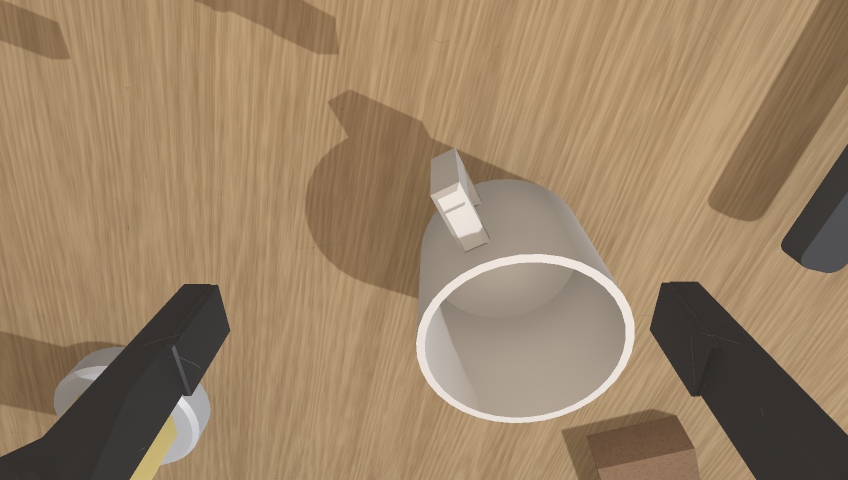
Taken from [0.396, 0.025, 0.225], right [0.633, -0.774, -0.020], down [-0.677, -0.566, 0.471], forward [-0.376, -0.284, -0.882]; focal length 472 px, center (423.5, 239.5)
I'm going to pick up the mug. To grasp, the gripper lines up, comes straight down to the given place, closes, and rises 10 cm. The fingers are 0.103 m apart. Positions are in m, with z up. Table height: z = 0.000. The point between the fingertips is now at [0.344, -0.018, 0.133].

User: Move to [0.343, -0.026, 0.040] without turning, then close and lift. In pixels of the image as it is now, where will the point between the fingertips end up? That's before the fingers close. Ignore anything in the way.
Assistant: [447, 186]

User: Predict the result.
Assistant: It's held firmly, and lifts cleanly.
